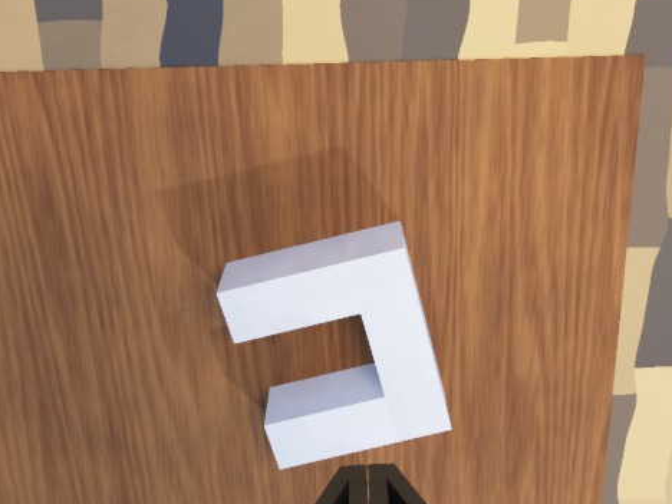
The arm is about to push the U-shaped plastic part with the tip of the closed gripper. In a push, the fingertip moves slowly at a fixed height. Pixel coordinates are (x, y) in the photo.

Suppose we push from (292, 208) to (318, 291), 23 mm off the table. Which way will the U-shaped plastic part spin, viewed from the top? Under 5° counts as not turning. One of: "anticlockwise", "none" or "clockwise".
none
